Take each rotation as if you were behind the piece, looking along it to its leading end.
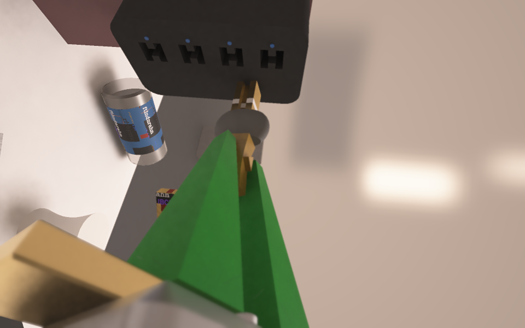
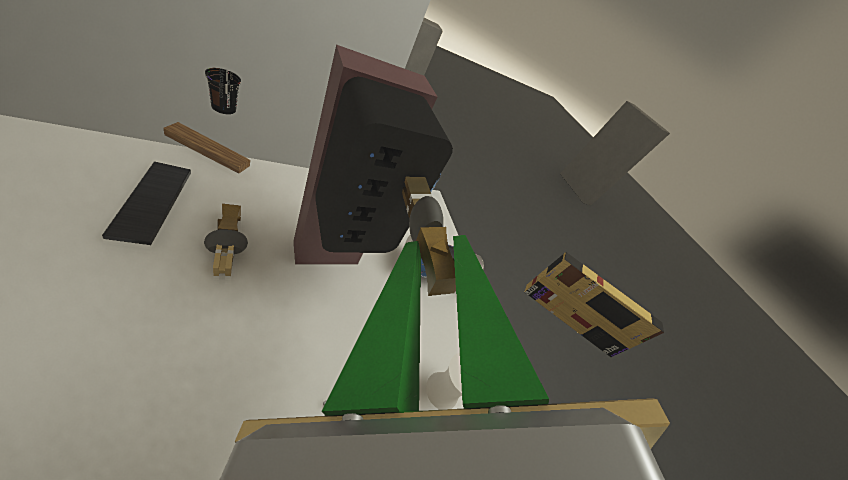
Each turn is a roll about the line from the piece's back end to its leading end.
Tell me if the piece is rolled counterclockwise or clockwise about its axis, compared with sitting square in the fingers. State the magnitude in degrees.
Clockwise, 25°
